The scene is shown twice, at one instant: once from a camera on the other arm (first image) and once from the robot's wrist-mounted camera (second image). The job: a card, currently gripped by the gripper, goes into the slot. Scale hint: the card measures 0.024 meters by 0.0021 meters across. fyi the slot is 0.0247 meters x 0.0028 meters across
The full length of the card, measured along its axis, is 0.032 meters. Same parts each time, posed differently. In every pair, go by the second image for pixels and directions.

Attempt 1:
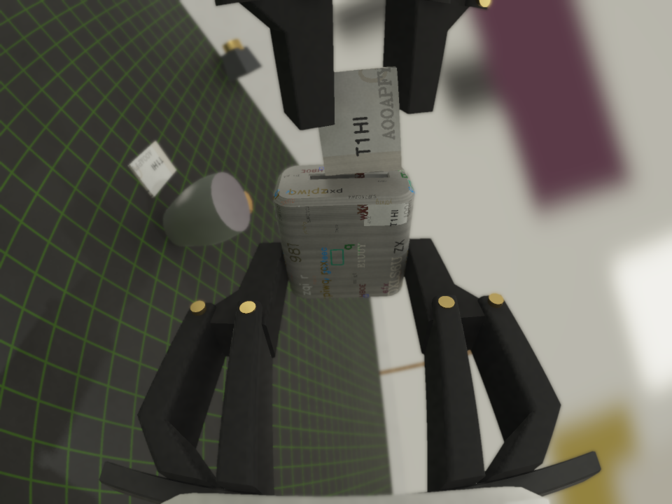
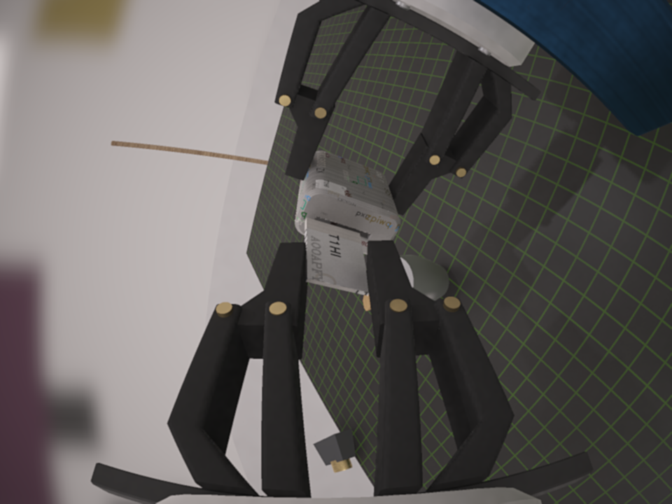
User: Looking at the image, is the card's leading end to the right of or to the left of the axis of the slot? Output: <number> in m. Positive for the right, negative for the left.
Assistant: -0.0042
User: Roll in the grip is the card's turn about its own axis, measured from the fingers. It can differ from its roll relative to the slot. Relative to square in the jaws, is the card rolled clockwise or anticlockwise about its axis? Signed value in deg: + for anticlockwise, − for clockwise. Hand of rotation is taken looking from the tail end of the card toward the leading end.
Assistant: -26
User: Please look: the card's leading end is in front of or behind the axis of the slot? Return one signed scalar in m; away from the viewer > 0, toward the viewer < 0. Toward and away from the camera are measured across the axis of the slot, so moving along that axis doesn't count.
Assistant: -0.0020
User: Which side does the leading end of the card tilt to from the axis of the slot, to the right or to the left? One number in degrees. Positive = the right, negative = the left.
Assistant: -2
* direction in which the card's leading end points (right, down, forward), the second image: [-0.07, -0.70, 0.71]
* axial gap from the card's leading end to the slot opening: 0.0012 m

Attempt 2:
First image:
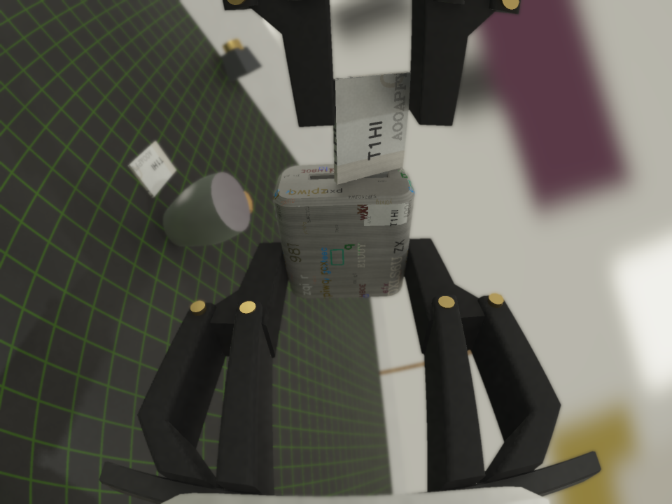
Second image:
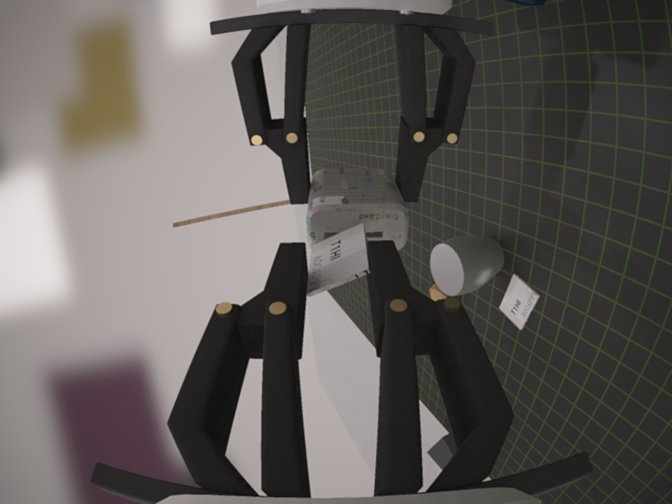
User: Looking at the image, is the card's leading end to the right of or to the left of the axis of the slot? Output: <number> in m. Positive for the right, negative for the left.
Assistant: -0.0067
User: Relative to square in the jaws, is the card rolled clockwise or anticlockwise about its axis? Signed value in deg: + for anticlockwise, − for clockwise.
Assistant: 26
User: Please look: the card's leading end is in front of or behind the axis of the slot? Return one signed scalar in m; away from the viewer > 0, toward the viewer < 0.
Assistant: -0.0007
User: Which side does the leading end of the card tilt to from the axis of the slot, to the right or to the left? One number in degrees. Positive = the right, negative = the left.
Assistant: 1
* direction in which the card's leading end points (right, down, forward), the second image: [0.01, -0.55, 0.84]
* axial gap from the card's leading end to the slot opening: 0.0005 m

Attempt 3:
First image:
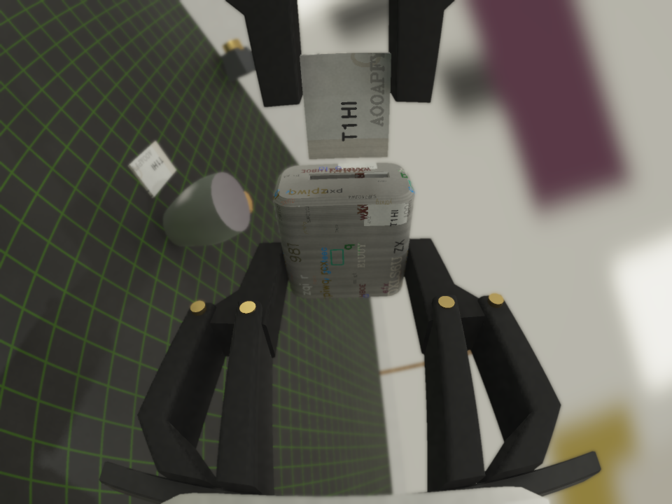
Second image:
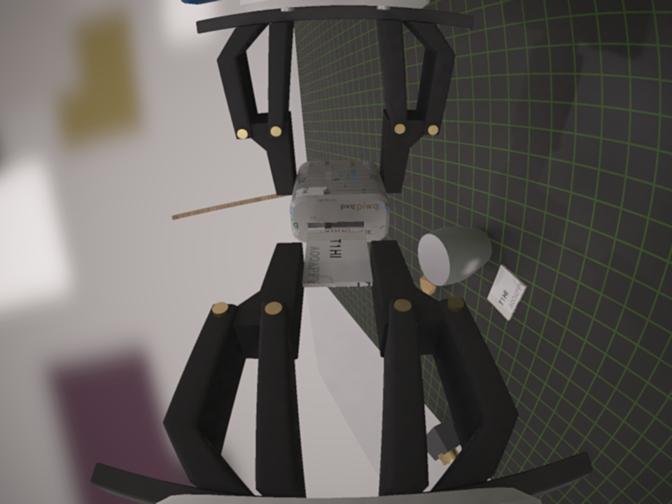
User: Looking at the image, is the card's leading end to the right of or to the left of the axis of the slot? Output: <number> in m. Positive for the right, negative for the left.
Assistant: 0.0000
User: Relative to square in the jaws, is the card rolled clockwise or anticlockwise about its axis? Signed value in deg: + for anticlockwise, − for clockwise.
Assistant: 0
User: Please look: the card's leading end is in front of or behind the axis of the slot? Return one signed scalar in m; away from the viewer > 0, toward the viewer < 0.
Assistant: 0.0000
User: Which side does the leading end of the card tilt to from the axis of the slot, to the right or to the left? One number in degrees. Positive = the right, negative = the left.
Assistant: 0
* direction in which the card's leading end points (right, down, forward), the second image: [-0.01, -0.59, 0.81]
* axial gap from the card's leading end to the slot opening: 0.0065 m

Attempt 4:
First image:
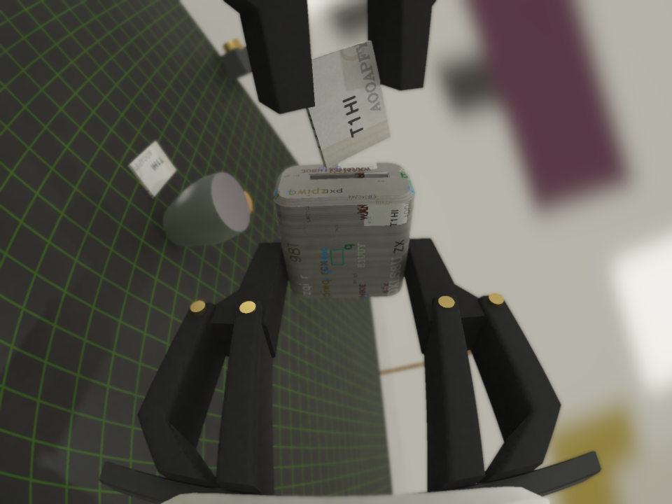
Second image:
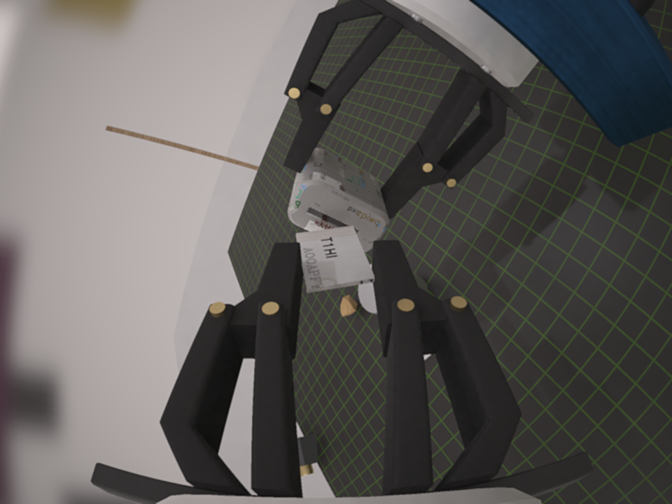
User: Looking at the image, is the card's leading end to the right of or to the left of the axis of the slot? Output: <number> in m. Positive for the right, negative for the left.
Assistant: -0.0037
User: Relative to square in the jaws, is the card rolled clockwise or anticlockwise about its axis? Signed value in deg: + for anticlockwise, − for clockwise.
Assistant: 0
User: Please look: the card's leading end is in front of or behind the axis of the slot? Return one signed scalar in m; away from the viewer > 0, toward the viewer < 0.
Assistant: 0.0000
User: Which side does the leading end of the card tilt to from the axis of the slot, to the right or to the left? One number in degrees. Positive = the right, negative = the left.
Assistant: -11
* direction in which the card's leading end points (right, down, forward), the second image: [-0.20, -0.63, 0.75]
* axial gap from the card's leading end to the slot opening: 0.0075 m

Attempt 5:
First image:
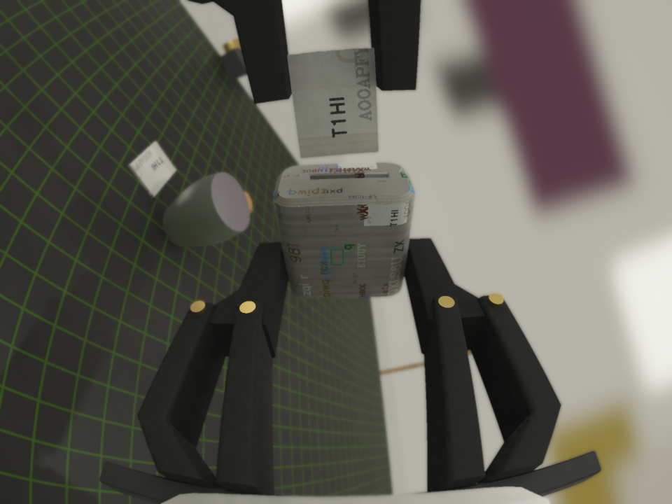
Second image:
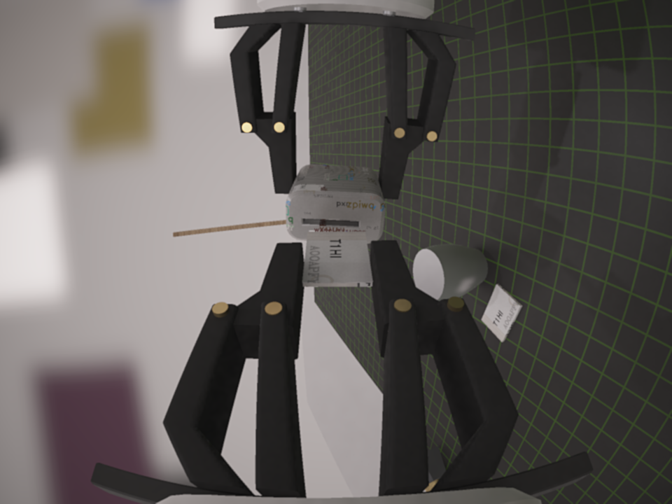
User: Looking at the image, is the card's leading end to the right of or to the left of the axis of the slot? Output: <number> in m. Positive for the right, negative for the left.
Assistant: 0.0027
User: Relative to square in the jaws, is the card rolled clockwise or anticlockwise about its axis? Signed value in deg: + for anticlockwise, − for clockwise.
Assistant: -1
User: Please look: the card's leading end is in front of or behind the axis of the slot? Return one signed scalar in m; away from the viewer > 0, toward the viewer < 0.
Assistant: 0.0013
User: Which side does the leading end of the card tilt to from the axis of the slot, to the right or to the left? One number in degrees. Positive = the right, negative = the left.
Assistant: -3
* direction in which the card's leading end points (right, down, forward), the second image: [-0.01, -0.59, 0.81]
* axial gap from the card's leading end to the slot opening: 0.0069 m

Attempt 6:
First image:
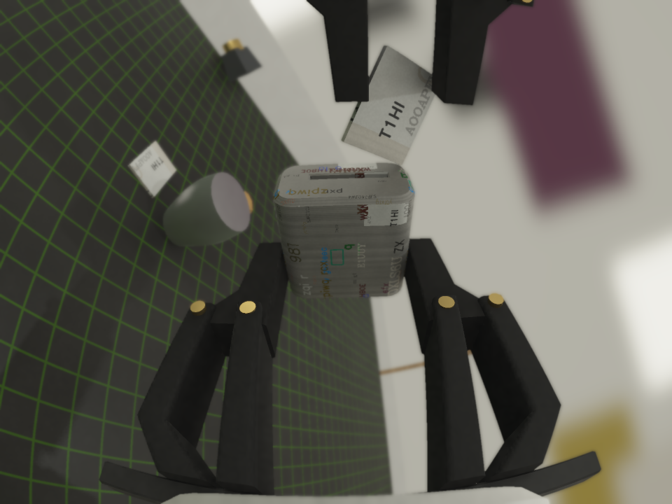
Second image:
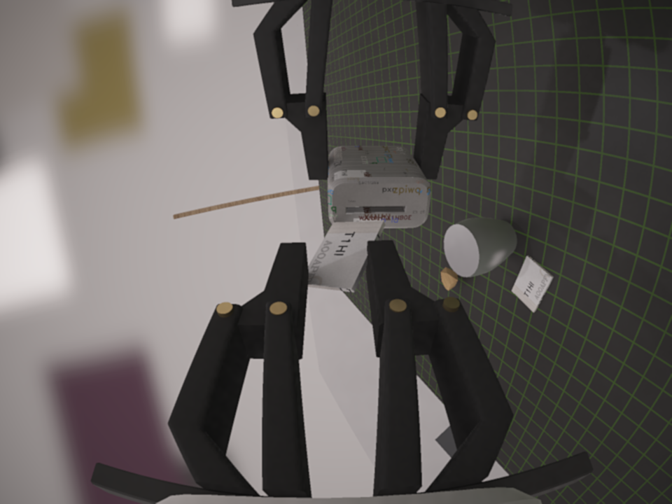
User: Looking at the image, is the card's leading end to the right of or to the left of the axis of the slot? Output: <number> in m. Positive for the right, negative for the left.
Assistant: -0.0081
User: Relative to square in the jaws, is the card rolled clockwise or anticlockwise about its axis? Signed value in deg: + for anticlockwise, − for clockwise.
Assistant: 28
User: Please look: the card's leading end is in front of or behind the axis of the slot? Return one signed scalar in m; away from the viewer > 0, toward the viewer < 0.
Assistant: 0.0010
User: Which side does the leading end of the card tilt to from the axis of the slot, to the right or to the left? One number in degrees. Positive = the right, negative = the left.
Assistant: 28
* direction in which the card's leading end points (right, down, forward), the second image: [0.41, -0.76, 0.51]
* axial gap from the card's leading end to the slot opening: 0.0062 m
